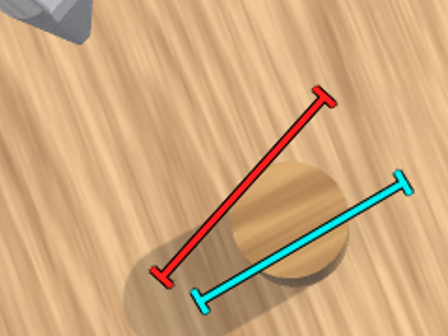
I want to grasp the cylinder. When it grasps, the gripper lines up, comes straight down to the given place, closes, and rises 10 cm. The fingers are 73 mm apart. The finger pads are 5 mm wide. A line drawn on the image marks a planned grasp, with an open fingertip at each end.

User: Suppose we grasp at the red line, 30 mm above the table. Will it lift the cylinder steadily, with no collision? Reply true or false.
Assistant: false
